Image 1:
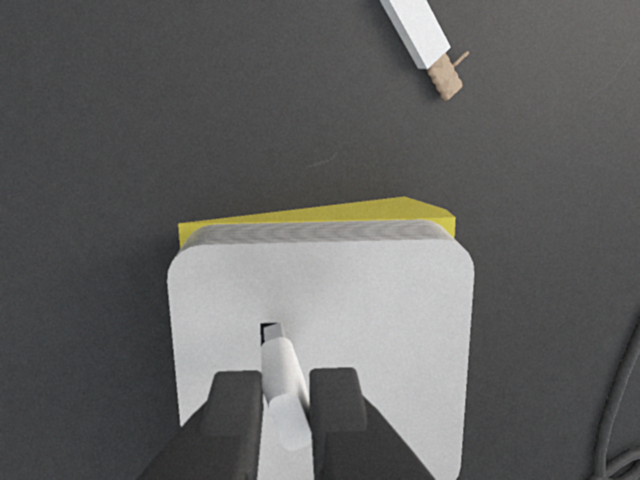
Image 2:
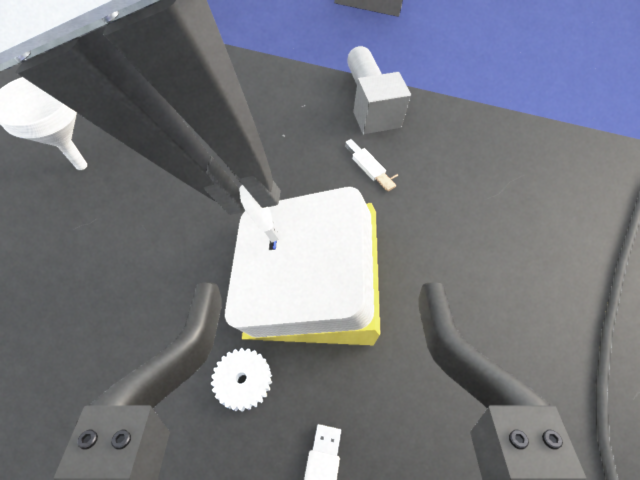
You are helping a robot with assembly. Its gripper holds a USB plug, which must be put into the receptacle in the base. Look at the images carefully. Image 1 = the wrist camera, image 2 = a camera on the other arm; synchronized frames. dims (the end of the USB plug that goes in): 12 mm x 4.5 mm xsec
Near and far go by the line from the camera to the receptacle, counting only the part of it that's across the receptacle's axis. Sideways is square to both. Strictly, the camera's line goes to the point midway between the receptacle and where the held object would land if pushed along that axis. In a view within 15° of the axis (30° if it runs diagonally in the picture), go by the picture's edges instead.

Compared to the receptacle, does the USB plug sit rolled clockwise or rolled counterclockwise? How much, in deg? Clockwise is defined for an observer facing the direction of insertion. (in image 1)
Counterclockwise, 16 degrees
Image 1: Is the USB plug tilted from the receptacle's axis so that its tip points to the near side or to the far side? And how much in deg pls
Far side, 4 degrees
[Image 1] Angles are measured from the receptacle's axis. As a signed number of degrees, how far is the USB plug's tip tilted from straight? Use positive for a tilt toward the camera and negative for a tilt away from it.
-4°
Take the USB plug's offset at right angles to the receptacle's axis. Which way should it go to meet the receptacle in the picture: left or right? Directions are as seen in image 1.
Left
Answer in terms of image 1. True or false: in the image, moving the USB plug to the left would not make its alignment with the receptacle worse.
True
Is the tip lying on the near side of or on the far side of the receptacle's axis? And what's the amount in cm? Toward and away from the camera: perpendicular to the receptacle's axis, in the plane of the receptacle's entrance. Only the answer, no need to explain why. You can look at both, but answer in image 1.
Near side, 0.2 cm
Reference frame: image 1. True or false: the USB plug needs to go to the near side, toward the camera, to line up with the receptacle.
False
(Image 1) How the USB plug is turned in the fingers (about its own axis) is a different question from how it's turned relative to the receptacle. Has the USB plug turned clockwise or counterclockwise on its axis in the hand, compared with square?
Counterclockwise
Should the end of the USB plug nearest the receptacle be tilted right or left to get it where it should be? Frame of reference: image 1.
right
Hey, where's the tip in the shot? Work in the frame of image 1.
(279, 346)
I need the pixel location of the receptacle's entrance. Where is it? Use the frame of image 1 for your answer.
(270, 344)
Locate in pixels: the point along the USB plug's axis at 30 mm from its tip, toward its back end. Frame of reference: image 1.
(288, 406)
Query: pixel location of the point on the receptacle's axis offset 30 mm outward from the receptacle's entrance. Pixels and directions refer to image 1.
(264, 410)
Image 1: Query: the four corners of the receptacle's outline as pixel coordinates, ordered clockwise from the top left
(259, 322), (278, 322), (280, 365), (261, 366)
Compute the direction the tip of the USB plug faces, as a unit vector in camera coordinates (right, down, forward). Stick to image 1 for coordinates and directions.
[-0.11, -0.22, 0.97]
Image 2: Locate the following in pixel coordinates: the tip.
(273, 233)
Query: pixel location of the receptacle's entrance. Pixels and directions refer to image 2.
(273, 240)
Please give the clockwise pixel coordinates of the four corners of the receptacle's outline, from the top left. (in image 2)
(270, 231), (278, 230), (276, 249), (268, 250)
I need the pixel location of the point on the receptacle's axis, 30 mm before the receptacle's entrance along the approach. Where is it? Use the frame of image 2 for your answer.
(245, 212)
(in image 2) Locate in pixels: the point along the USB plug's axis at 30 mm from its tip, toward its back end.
(250, 199)
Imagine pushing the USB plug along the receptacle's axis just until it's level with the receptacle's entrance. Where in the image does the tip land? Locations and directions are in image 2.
(277, 237)
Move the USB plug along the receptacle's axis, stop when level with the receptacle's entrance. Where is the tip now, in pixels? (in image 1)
(280, 337)
